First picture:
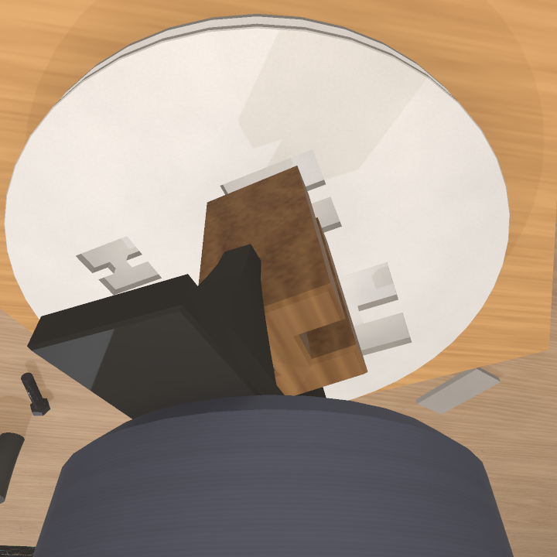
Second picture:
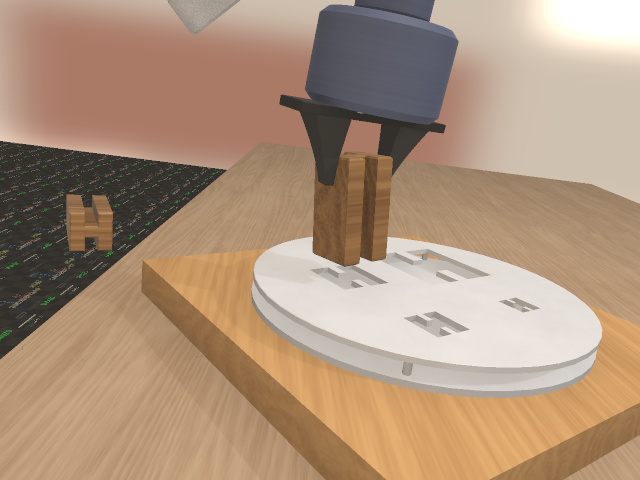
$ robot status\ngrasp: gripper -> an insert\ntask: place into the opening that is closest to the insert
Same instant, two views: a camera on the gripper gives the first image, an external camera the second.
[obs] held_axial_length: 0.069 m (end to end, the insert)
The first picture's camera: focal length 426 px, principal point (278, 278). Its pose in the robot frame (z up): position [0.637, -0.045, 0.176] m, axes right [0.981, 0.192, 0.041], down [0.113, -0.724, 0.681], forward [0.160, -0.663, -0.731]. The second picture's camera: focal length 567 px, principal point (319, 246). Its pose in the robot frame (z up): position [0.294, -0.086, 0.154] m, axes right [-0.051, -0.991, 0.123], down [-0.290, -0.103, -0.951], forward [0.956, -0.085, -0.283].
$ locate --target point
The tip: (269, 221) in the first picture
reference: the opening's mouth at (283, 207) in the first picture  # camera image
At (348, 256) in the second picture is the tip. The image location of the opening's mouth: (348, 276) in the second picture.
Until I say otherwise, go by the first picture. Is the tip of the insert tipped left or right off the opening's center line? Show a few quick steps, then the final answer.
Tip at (269, 221)
50 mm back along its center line: (280, 308)
If it were straight, that would be at (274, 318)
The difference has a component of 7.6 px right
At about 3.36 px/mm, that's 7.6 / 3.36 = 2.3 mm
Its back end leans asin(2.3 / 50) = 3° that way, so its tip points left
Final answer: left
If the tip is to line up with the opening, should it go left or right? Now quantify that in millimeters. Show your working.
Tip at (269, 221), opening at (283, 207)
Gap along the axis ≈ 16.2 mm
Pushed straight in, it lands at (268, 198)
Its miss has a component of 14.3 px left
Scale that way ≈ 2.39 px/mm
Offset = 14.3 / 2.39 = 6.0 mm
Final answer: right, 6.0 mm
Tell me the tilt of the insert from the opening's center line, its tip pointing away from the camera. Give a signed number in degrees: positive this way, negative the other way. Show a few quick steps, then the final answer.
If it were straight, the insert would be seen about 35° from end-on
It's seen about 31° from end-on
Its back end leans 35 - 31 = 4° toward the camera, so its tip points away from the camera
Final answer: +4
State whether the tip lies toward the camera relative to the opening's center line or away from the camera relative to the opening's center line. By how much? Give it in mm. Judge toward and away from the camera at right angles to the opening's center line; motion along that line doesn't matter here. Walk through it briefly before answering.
The first picture: tip at (269, 221), opening at (283, 207)
The second picture: tip at (348, 256), opening at (348, 276)
Let g be the gap along the axis, d the offset away from the first picture's camera, and s the offset to the right in the first picture
s ≈ -6.0 mm
In the first picture it looks 5.0 mm out along the axis: 0.55 g + 0.83 d + 0.02 s = 5.0
In the second picture it looks 13.0 mm out along the axis: 0.95 g + 0.13 d + 0.3 s = 13.0
Solving: g = 16.2 mm, d = -4.6 mm
Final answer: toward, 4.6 mm
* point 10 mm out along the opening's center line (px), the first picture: (284, 220)
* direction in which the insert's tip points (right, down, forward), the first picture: [-0.08, -0.62, 0.78]
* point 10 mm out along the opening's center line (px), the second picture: (350, 262)
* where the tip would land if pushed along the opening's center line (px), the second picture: (345, 279)
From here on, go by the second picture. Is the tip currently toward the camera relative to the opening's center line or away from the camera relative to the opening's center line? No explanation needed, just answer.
toward
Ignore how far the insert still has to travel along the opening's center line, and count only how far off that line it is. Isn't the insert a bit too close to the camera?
Yes
